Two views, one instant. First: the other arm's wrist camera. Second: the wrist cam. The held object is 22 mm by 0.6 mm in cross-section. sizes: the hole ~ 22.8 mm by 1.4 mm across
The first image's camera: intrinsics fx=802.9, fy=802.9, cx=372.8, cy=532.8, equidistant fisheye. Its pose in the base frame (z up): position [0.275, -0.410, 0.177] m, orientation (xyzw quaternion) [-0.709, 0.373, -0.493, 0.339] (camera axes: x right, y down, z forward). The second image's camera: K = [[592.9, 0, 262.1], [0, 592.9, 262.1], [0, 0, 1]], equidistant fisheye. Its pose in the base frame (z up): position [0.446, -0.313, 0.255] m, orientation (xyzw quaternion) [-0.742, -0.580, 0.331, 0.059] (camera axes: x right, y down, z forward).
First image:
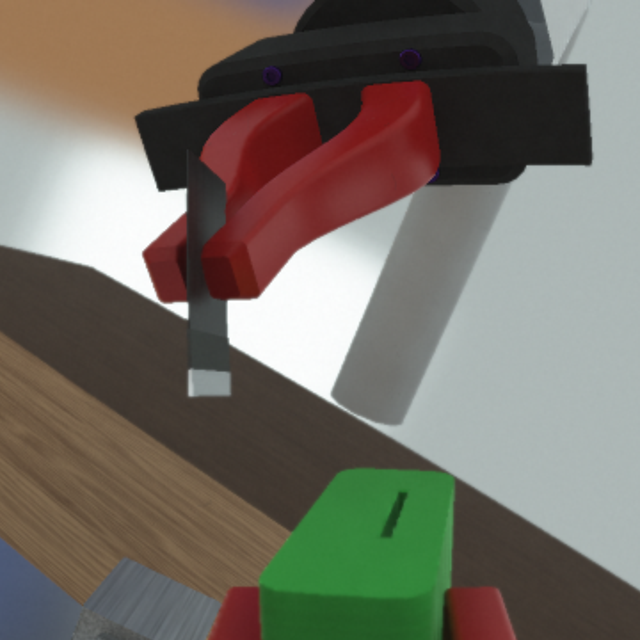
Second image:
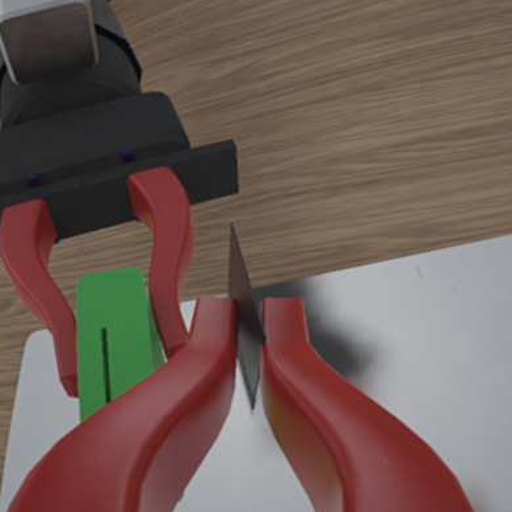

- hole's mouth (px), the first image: (395, 511)
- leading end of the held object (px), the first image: (211, 395)
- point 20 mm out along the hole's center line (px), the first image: (396, 367)
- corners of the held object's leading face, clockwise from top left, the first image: (189, 396), (193, 396), (230, 395), (226, 395)
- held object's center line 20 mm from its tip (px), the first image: (208, 272)
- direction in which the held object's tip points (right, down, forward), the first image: [0.02, 0.98, 0.17]
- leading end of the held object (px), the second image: (239, 369)
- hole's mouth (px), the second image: (105, 364)
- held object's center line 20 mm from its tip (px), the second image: (242, 327)
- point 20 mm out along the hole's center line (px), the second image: (86, 318)
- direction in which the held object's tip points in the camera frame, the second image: [-0.07, 0.55, 0.83]
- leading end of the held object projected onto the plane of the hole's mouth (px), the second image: (241, 397)
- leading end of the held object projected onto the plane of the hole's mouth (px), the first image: (214, 476)
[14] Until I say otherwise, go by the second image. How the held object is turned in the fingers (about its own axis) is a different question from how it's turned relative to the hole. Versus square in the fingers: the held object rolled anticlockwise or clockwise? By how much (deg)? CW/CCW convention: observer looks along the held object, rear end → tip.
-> 15° anticlockwise
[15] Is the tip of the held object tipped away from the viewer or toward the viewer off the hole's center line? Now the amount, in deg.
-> 8° away
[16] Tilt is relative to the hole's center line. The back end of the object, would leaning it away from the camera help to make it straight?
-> Yes
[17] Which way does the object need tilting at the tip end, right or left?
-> Right
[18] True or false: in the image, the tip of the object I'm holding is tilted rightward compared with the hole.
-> False
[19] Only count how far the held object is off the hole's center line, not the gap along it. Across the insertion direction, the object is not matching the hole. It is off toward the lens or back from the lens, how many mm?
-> Toward the lens, 18.8 mm.
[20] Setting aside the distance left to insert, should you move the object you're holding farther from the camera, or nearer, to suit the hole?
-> Farther
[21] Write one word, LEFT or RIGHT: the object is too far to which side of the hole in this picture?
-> RIGHT
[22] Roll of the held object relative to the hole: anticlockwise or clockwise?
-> anticlockwise
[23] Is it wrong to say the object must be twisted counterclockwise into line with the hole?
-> Yes
